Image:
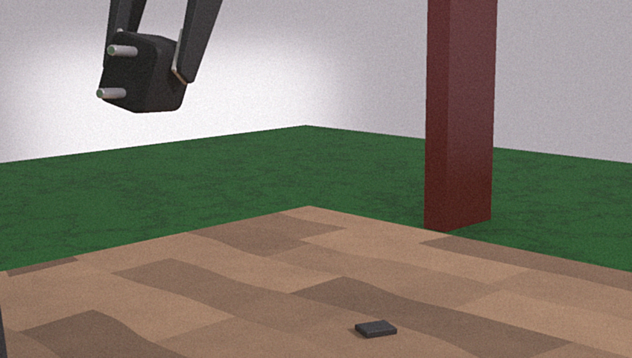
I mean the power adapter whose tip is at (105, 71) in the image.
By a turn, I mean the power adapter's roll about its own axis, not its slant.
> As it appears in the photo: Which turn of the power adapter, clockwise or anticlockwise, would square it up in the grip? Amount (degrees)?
18° anticlockwise
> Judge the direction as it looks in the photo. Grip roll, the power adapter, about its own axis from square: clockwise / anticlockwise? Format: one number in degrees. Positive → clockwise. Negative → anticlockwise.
18
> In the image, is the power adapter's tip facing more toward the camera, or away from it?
Toward
